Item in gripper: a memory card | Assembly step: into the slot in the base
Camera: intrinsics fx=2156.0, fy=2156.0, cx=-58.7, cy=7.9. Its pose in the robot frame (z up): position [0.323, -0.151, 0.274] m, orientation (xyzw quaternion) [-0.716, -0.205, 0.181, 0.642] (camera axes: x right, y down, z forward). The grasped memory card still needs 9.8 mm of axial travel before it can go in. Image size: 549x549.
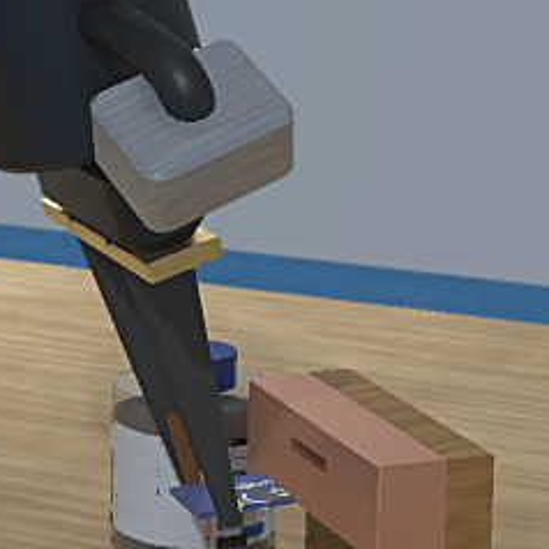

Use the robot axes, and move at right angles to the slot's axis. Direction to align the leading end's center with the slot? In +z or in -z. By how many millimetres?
9.7 mm +z
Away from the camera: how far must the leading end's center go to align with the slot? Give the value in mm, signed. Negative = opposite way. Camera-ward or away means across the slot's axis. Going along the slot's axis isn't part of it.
-3.1
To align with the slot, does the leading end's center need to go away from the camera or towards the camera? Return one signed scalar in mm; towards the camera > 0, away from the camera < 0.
3.1
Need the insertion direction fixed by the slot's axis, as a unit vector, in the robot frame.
[0.68, 0.73, 0.00]
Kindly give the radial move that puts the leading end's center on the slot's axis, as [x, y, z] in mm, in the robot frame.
[-0.2, 0.2, 9.7]
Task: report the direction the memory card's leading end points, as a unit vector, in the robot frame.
[0.69, 0.72, 0.08]
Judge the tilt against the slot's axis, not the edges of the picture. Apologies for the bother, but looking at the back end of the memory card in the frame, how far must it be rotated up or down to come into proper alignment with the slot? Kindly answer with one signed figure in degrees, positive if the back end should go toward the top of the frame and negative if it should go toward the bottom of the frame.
+4°
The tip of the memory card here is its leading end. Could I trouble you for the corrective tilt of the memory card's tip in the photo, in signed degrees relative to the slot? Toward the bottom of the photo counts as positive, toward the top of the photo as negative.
+4°
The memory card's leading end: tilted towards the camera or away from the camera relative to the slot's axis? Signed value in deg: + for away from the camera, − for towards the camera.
-2
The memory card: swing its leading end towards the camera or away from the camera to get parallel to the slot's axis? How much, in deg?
2° away
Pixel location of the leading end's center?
(279, 487)
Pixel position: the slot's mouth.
(308, 454)
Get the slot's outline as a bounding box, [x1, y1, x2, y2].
[290, 435, 326, 474]
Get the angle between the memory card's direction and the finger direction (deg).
76
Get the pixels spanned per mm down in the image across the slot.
3.3
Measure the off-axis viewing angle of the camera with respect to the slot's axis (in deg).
66
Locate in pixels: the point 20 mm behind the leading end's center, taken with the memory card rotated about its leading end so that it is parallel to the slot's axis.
(219, 492)
